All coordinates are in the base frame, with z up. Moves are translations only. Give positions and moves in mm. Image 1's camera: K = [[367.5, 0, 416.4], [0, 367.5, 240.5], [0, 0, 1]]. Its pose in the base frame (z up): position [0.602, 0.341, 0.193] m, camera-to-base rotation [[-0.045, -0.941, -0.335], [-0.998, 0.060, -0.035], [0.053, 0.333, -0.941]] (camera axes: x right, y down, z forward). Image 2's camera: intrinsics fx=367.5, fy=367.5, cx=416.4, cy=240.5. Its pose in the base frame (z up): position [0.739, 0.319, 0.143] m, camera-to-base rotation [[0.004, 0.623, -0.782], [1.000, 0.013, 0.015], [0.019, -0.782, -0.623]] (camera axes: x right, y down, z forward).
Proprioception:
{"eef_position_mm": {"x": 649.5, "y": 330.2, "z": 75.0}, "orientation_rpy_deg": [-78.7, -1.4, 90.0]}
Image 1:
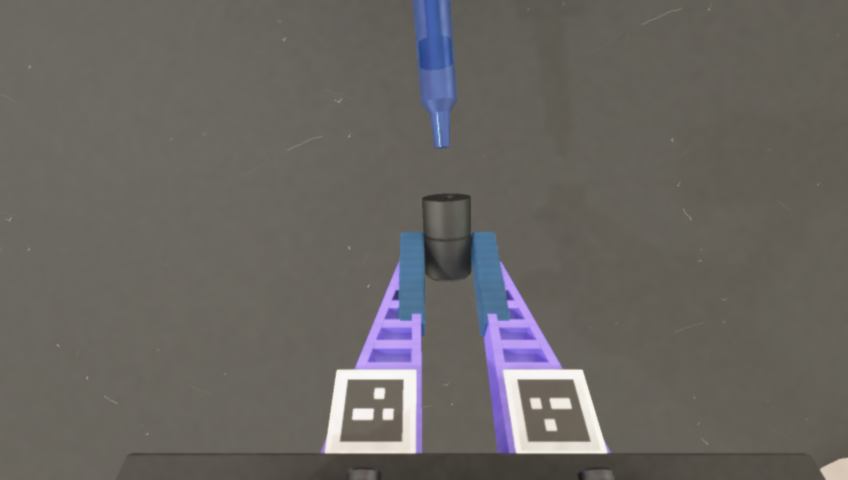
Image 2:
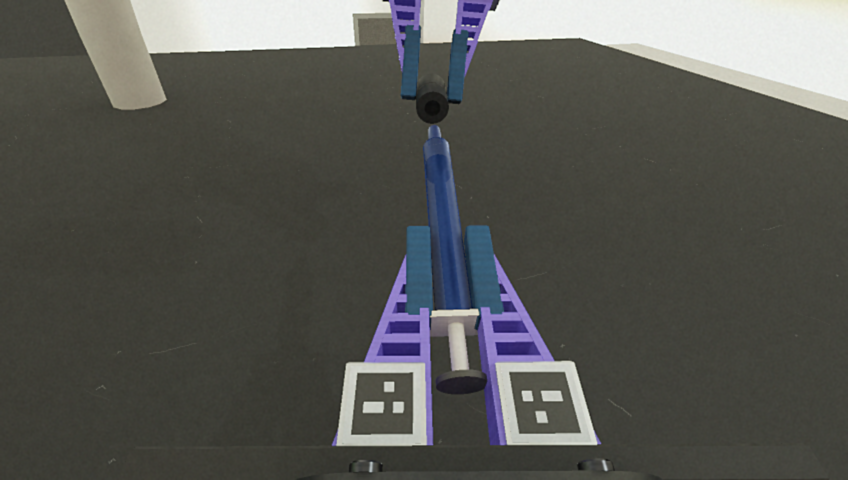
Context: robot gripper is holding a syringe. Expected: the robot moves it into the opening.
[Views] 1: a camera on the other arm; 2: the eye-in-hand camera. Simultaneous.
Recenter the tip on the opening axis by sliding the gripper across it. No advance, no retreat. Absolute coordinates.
{"x": 649.7, "y": 329.9, "z": 78.3}
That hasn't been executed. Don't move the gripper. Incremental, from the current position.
{"x": 0.0, "y": 0.0, "z": 0.0}
